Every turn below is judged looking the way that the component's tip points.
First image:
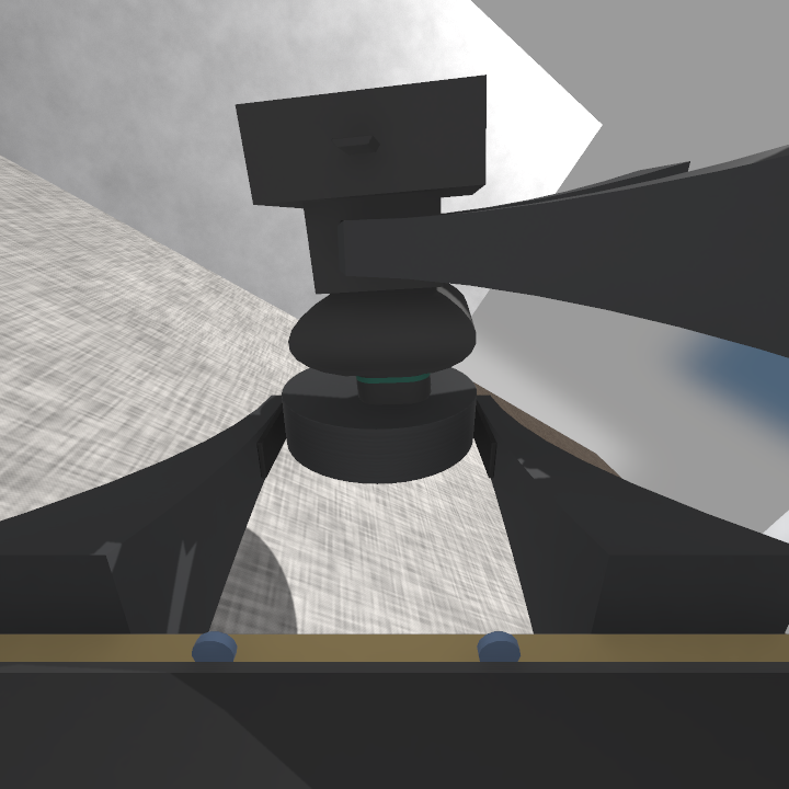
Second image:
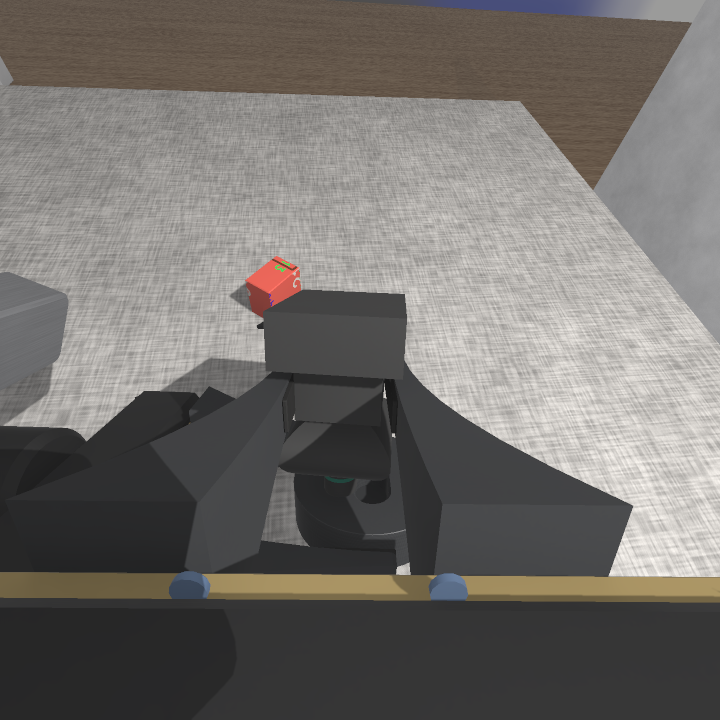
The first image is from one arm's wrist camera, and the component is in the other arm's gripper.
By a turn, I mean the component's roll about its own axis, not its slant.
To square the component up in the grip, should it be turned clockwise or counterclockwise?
counterclockwise
